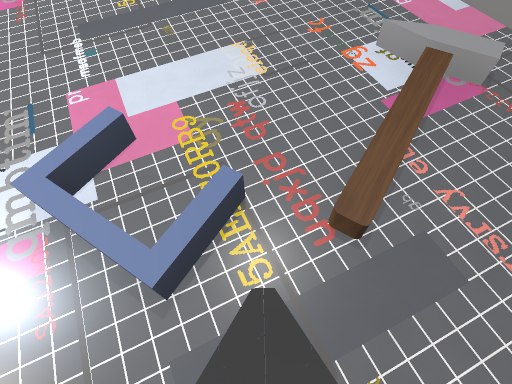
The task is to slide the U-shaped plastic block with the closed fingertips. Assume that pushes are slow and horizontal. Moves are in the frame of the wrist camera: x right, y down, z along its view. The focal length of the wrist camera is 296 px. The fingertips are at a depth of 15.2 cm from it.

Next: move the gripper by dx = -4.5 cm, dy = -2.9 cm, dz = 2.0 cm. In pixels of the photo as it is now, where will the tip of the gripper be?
(184, 236)

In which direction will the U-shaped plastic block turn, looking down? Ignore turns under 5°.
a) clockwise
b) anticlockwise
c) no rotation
c
